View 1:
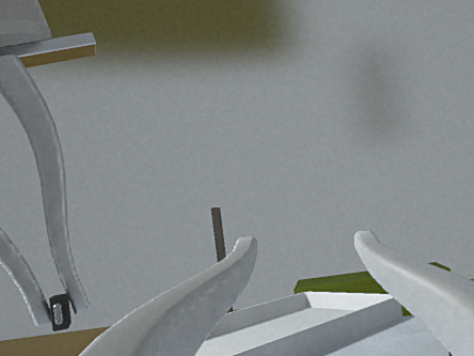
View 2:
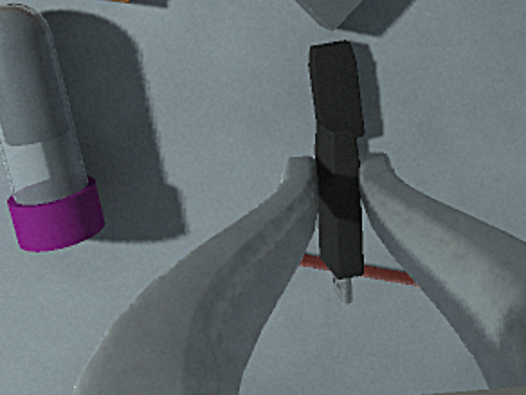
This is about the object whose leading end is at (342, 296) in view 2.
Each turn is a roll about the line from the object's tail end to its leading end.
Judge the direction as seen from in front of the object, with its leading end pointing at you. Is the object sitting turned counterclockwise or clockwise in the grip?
Clockwise
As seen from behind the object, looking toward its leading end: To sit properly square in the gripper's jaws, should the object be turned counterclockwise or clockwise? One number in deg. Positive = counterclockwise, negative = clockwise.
-14
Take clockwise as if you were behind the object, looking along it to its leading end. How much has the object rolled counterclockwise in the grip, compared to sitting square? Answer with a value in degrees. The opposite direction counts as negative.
14
